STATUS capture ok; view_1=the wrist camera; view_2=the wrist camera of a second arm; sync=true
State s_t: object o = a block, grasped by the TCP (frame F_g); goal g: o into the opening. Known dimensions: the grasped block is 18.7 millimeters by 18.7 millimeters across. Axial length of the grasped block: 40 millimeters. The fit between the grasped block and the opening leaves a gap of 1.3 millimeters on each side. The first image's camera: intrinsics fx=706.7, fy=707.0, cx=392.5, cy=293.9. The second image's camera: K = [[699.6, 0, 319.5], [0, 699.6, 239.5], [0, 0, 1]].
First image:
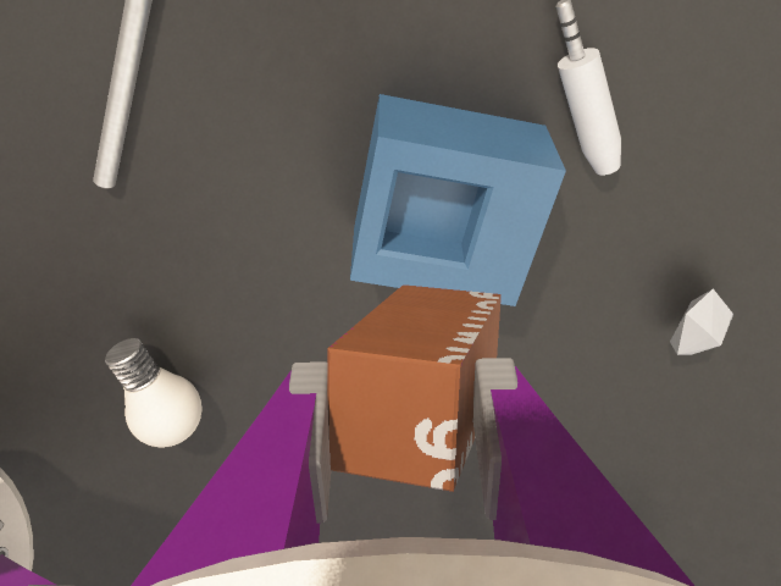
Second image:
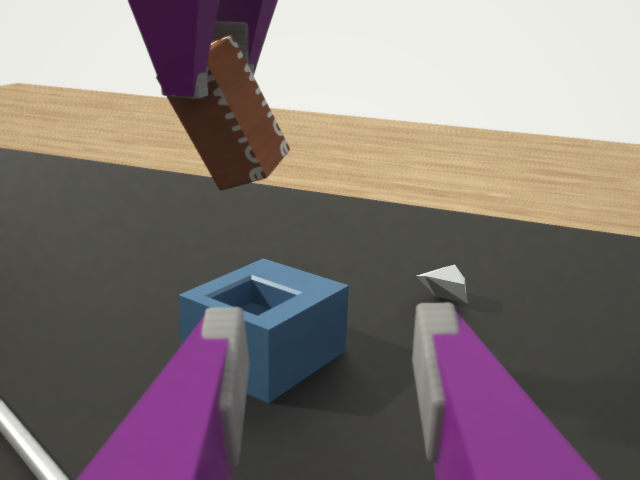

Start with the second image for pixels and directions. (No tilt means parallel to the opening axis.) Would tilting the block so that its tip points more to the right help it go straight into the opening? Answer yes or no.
no

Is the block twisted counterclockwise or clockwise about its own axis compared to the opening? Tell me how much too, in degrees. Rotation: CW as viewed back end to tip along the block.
Counterclockwise, 13°

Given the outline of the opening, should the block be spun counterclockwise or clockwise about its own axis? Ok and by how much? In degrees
Clockwise, 13°

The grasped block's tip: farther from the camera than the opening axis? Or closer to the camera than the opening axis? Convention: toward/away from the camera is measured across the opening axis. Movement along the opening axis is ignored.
Farther

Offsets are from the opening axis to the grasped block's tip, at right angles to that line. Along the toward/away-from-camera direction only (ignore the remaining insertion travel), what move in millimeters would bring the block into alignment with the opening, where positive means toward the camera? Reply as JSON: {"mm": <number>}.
{"mm": 1}

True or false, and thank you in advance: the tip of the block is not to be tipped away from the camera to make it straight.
True

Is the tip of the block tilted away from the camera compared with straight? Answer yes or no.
yes
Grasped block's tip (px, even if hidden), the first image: (449, 336)
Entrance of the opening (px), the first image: (432, 221)
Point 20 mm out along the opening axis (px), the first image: (437, 268)
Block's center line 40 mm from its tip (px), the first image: (390, 420)
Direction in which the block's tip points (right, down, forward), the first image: [0.28, -0.24, 0.93]
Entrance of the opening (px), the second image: (254, 294)
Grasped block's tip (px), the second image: (255, 170)
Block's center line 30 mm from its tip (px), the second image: (210, 86)
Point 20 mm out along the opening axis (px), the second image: (254, 238)
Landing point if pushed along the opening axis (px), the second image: (256, 292)
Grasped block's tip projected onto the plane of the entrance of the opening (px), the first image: (437, 222)
